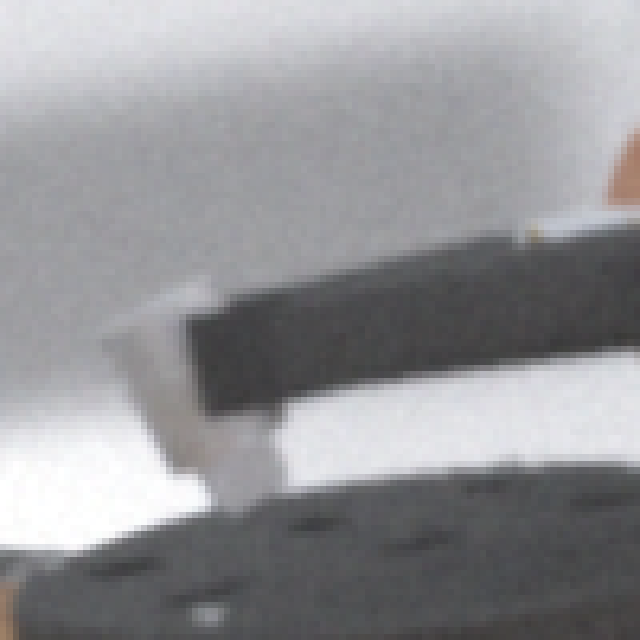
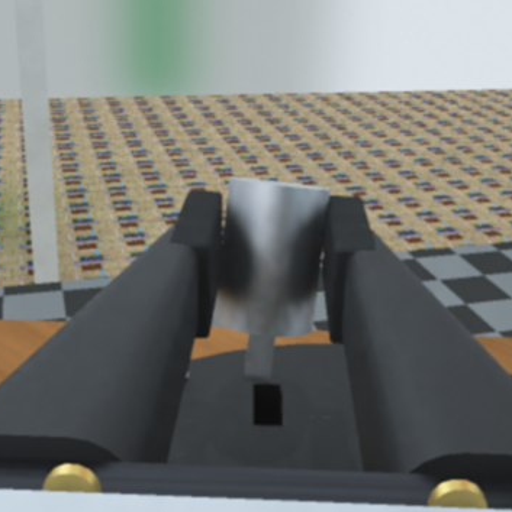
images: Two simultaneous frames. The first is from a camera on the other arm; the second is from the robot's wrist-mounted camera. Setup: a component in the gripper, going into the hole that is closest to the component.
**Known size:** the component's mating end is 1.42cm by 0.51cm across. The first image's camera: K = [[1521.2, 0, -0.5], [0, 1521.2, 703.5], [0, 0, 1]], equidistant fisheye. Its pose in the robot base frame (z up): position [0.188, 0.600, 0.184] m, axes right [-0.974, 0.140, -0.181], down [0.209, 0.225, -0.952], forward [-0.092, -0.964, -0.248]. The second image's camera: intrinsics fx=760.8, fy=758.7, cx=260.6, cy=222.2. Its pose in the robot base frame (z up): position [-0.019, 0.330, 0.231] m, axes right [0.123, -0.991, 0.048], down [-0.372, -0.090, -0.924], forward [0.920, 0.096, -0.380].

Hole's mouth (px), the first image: (206, 594)
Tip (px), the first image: (256, 500)
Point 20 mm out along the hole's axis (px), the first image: (189, 484)
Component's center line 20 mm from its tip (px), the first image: (205, 399)
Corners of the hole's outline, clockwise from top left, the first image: (160, 601), (237, 583), (252, 587), (174, 605)
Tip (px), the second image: (256, 373)
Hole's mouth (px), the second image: (268, 403)
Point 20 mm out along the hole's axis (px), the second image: (272, 325)
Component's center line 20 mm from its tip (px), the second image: (268, 276)
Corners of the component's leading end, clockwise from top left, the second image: (246, 364), (267, 366), (267, 383), (245, 380)
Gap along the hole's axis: 15.2 mm
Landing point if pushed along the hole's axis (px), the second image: (253, 434)
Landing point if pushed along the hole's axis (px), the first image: (269, 583)

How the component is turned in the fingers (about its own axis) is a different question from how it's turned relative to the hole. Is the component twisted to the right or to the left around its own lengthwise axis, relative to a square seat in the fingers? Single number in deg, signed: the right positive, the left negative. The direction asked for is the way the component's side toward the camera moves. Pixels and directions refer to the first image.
1

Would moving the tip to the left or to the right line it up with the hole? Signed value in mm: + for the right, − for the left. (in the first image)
-11.4

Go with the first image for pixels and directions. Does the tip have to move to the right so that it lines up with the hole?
No

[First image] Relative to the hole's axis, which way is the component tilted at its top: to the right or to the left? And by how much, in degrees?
Left, 18°

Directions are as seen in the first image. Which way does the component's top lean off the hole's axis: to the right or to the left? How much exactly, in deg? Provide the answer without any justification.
Left, 18°

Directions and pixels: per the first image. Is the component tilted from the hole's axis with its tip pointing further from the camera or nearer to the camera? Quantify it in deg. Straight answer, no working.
Further, 3°

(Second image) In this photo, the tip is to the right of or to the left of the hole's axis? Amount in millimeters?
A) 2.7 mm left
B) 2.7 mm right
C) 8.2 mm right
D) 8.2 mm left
A

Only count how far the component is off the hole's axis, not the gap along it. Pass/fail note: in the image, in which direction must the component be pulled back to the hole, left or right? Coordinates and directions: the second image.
Right
